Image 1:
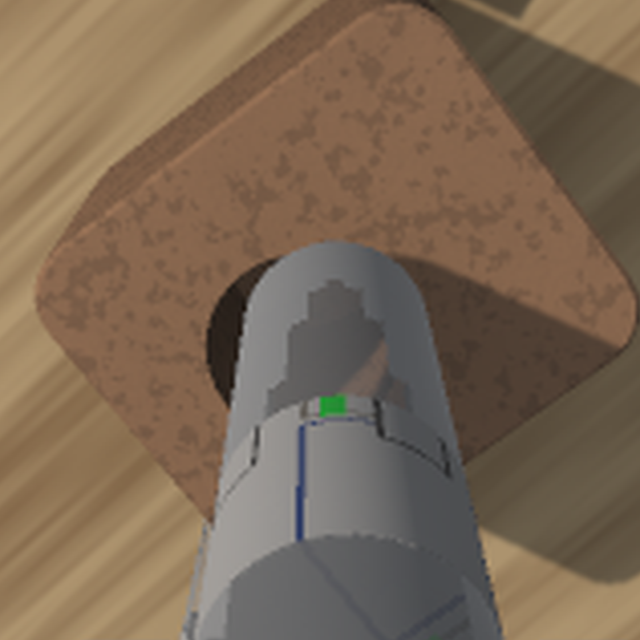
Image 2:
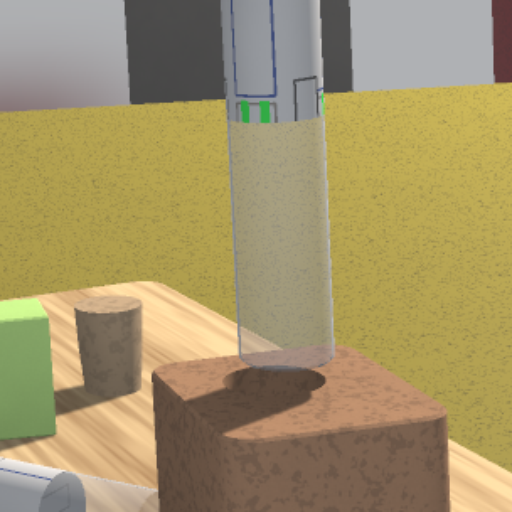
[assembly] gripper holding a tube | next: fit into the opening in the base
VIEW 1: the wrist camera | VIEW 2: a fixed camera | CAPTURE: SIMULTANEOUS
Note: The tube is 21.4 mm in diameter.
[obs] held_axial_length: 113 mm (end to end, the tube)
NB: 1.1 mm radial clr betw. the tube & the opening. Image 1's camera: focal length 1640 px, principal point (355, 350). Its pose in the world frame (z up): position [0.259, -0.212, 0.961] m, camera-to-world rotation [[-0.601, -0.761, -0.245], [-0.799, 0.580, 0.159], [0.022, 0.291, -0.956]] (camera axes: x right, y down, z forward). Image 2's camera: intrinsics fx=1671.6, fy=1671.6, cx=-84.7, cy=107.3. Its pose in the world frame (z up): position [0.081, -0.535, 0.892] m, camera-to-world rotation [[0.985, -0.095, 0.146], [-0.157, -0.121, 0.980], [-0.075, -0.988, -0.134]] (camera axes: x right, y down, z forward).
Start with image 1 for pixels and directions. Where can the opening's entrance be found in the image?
(303, 348)

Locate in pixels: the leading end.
(336, 328)

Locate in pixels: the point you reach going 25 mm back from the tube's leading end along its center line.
(338, 397)

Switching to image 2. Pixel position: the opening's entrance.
(273, 380)

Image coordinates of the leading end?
(286, 359)

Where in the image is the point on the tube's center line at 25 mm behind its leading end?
(281, 252)

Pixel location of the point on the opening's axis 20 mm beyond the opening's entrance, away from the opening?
(269, 296)

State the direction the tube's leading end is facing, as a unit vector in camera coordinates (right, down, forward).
[0.08, 0.99, 0.13]

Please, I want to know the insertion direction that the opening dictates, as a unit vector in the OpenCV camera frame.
[0.08, 0.99, 0.13]

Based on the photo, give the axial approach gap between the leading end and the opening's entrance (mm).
6.6

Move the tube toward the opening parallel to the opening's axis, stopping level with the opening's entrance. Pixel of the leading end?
(287, 387)

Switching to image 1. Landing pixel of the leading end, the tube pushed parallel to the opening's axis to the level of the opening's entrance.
(335, 313)

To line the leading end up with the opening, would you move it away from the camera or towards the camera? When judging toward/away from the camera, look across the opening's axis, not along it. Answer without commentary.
Away

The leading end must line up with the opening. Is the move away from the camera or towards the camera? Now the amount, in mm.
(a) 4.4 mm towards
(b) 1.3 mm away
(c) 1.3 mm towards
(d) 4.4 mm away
d

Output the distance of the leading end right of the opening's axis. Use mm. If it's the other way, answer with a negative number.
3.9

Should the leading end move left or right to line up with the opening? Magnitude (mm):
3.9 mm left
